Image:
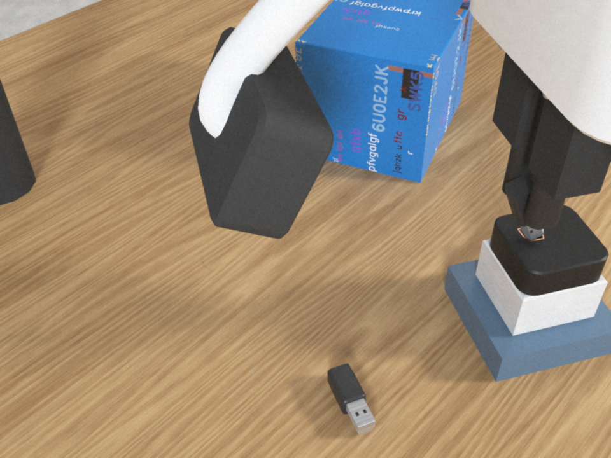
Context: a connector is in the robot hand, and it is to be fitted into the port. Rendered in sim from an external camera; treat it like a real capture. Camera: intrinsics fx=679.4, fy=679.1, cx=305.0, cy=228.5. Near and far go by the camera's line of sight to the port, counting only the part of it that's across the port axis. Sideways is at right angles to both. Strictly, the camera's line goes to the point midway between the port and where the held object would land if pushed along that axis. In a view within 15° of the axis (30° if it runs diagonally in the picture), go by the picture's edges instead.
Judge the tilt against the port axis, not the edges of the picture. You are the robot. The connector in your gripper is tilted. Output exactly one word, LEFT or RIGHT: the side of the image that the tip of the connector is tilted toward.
RIGHT

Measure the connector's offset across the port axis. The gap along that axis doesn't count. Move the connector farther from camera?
Yes

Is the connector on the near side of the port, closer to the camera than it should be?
Yes

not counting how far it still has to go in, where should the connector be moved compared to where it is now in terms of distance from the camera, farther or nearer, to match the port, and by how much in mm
farther, 2.6 mm

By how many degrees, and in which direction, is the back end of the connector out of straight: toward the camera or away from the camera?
14.8°, toward the camera
